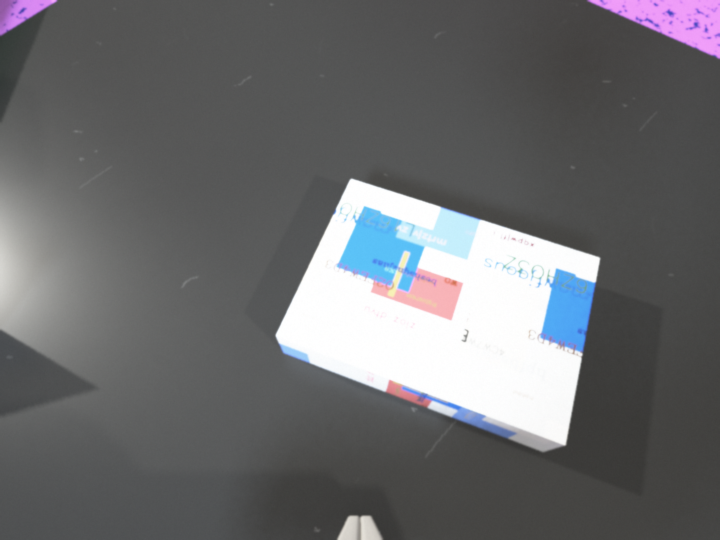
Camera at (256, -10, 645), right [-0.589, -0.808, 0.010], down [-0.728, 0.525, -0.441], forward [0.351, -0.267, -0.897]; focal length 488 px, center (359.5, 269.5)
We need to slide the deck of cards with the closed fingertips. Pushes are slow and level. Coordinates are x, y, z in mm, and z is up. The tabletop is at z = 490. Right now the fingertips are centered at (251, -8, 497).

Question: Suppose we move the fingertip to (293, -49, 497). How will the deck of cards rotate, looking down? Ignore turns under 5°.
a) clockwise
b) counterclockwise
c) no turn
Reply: a
